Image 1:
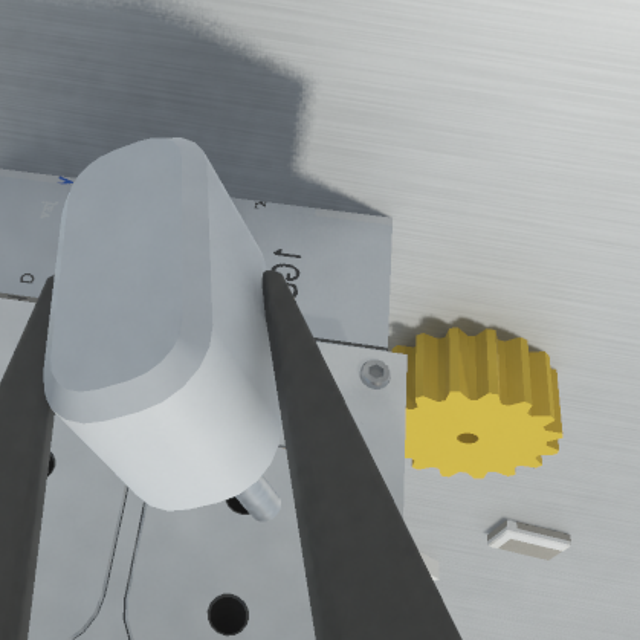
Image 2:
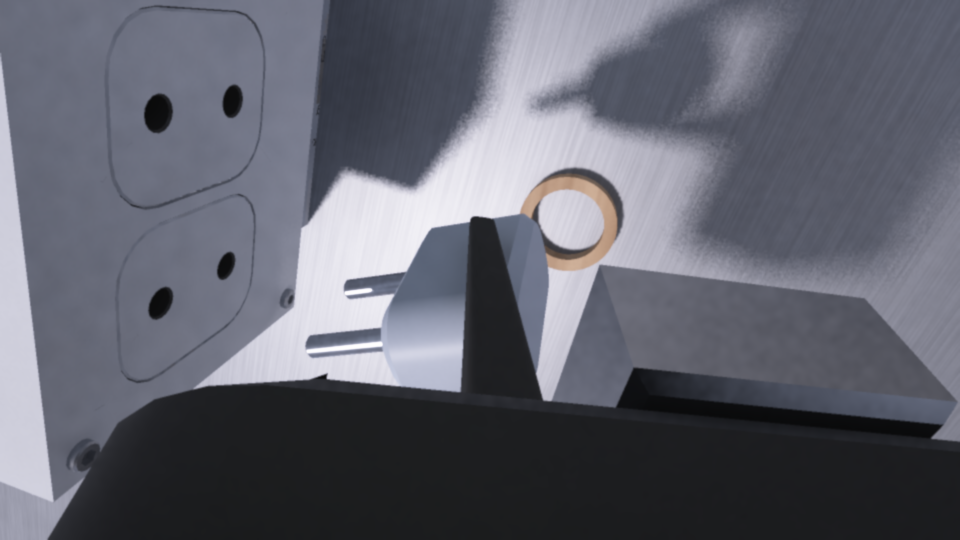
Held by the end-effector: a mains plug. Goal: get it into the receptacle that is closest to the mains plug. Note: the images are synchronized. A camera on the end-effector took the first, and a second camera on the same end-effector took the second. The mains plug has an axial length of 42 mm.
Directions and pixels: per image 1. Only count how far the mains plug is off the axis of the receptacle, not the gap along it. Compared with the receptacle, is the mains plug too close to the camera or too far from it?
Too far

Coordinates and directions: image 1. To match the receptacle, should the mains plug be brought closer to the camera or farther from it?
Closer

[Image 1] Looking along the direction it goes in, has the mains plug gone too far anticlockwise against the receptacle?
Yes

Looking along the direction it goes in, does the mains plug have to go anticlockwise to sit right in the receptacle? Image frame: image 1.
No

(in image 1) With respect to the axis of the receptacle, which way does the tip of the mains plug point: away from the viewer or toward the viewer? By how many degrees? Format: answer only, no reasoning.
0 degrees

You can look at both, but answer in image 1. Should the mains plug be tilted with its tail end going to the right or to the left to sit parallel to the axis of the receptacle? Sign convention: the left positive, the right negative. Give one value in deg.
-25

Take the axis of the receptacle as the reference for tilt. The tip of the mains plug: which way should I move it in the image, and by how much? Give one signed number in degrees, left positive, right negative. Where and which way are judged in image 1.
25°
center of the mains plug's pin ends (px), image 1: (262, 444)
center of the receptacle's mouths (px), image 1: (236, 553)
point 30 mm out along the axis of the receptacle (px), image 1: (247, 467)
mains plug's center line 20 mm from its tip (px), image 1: (203, 364)
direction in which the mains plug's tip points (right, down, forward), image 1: [0.42, 0.61, 0.67]
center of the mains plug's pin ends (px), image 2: (330, 316)
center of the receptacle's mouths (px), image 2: (196, 283)
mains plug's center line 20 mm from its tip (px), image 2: (422, 305)
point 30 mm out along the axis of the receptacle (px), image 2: (337, 328)
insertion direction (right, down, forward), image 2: [-0.95, -0.29, 0.12]
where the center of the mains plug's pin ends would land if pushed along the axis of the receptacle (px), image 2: (214, 279)
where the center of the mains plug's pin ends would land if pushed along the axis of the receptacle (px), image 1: (250, 520)
